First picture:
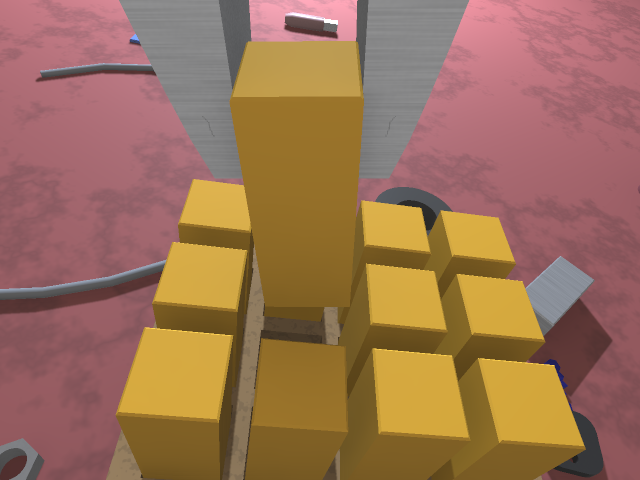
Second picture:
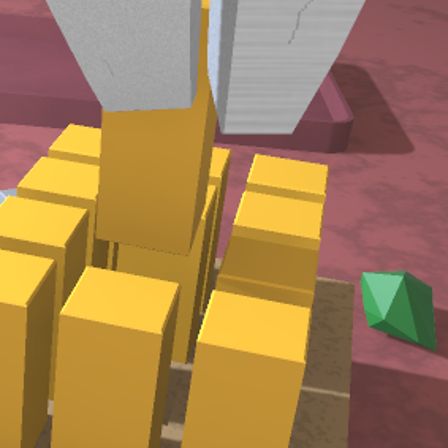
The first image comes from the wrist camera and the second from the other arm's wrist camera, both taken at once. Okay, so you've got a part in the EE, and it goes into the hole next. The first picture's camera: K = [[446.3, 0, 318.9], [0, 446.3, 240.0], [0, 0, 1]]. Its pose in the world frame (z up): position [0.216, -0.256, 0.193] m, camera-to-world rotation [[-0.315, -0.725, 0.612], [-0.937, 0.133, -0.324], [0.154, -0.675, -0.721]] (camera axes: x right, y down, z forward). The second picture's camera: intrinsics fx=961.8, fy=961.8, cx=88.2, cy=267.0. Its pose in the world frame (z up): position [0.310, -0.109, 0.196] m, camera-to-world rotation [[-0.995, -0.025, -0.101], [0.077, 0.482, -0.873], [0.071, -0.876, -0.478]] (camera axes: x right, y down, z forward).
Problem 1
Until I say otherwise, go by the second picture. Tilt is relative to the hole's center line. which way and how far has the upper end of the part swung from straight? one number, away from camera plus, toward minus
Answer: -9°

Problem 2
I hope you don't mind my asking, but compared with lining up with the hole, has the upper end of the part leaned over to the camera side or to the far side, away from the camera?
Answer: Camera side

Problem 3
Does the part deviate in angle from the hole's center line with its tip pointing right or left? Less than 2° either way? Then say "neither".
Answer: neither
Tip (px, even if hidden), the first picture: (308, 274)
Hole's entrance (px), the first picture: (289, 360)
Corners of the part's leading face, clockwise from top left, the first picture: (274, 246), (345, 247), (347, 306), (267, 306)
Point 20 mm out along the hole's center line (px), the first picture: (297, 326)
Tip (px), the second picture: (151, 222)
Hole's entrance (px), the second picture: (132, 390)
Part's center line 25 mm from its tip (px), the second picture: (161, 116)
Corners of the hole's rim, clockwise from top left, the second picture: (101, 359), (183, 376), (167, 425), (79, 406)
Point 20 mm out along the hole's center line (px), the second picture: (141, 316)
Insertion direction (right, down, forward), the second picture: [-0.07, 0.88, 0.48]
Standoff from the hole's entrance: 43.0 mm
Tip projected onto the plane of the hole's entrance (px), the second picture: (132, 390)
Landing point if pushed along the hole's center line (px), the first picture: (289, 360)
